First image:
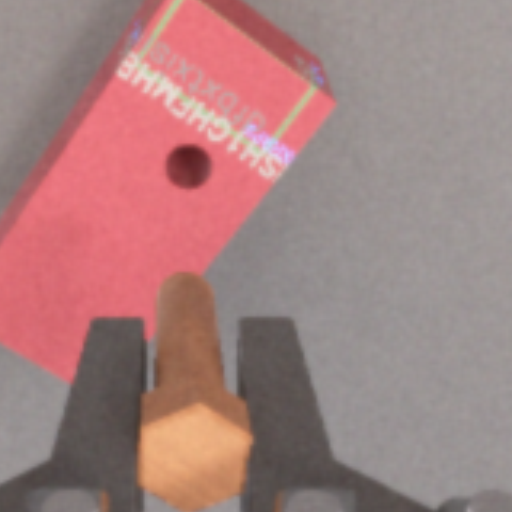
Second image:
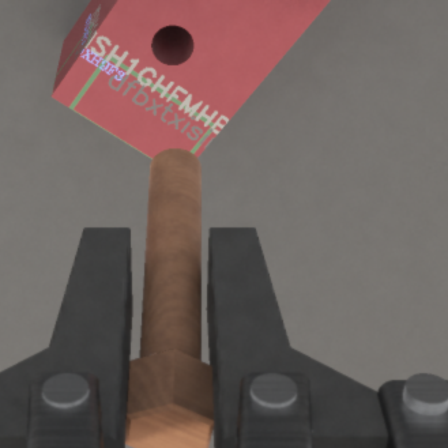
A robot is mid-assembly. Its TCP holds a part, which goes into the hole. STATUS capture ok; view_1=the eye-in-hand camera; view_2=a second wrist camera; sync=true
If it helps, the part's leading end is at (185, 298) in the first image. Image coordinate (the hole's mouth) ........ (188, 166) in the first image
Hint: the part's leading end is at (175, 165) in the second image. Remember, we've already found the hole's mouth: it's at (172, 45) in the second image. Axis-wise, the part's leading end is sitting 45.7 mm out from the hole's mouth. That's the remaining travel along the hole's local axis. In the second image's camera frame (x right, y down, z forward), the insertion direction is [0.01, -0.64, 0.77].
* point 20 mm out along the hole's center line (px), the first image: (189, 213)
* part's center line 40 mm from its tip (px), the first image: (191, 424)
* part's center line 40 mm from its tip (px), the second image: (170, 376)
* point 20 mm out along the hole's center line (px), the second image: (172, 94)
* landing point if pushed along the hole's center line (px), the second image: (175, 39)
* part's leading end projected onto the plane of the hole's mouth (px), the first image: (184, 173)
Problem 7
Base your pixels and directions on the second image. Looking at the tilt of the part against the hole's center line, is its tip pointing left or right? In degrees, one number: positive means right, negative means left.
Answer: 1
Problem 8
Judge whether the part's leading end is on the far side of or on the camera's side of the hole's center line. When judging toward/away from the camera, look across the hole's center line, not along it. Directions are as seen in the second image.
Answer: camera's side
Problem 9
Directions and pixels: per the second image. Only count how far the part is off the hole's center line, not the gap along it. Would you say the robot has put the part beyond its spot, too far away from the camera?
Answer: No
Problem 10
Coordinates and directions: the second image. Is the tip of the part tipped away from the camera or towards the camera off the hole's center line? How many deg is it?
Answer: towards, 9°
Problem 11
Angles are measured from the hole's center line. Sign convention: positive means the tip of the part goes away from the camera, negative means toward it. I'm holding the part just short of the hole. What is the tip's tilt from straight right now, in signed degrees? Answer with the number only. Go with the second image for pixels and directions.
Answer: -9
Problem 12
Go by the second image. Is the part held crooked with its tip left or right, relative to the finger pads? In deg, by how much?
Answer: right, 1°
